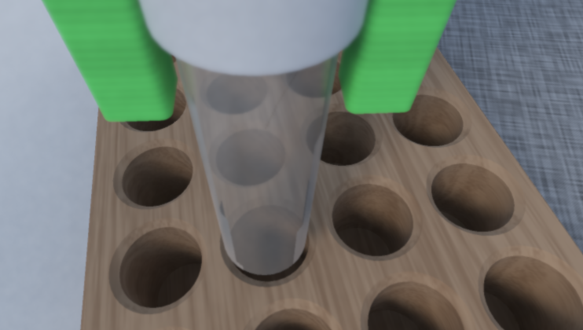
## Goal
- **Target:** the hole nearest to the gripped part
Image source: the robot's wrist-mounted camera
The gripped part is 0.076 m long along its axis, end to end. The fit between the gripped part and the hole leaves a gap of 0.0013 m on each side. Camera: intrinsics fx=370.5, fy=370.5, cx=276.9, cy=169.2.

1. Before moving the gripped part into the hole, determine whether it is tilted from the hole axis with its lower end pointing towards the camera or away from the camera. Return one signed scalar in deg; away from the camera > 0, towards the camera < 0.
-0.9
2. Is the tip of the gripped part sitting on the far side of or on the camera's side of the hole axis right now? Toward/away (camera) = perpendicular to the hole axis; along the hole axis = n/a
Camera's side
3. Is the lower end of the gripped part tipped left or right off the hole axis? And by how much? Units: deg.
4.4° left
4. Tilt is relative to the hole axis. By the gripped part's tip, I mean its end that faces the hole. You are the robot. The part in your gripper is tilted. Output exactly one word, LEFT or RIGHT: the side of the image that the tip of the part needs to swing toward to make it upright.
RIGHT
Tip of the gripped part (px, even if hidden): (264, 236)
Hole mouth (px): (267, 238)
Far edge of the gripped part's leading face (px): (258, 205)
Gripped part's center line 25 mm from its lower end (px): (262, 180)
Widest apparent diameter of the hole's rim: 82 px
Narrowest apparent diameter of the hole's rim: 76 px
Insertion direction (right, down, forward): [0.06, 0.55, 0.83]
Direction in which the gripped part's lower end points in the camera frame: [-0.01, 0.58, 0.82]
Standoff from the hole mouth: 10 mm
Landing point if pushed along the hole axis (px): (268, 251)
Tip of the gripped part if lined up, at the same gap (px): (264, 221)
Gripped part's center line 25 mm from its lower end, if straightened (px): (253, 183)
